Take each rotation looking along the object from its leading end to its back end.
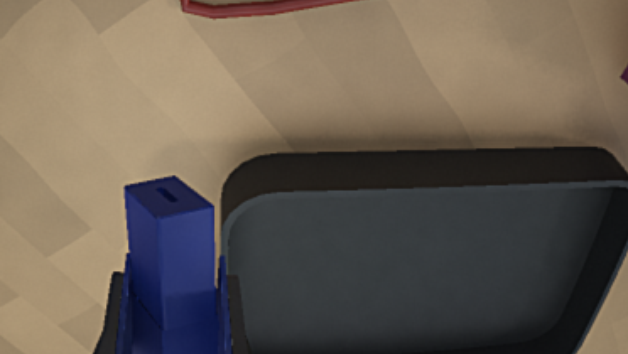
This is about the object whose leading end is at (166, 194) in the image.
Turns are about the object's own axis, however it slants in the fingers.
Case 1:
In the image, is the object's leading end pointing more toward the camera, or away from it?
toward
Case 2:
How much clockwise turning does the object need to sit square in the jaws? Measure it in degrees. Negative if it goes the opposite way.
+25
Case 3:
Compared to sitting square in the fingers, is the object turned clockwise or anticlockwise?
anticlockwise
